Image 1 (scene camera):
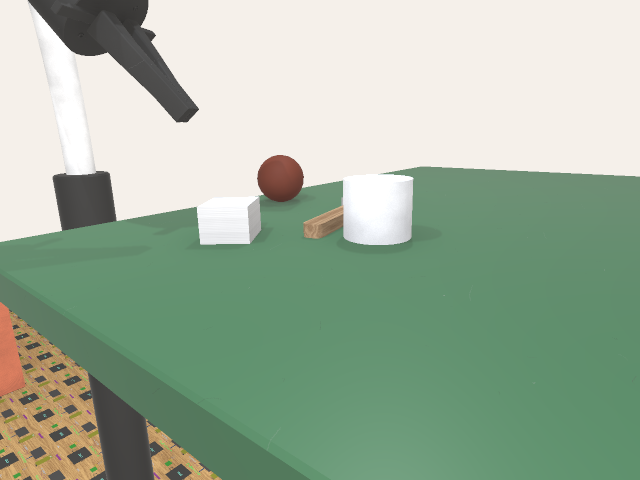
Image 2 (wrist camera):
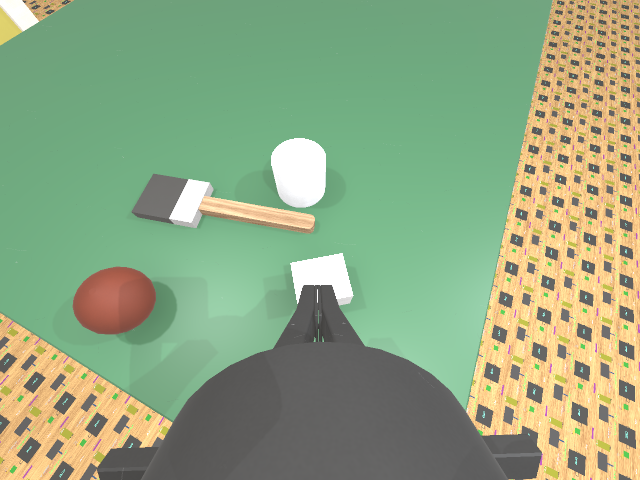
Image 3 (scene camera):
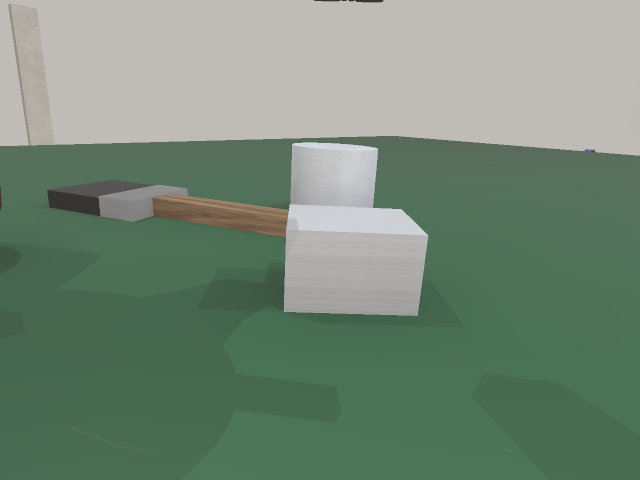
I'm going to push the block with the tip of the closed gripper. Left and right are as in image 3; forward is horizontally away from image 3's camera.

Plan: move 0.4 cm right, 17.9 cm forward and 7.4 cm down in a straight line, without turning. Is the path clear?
No
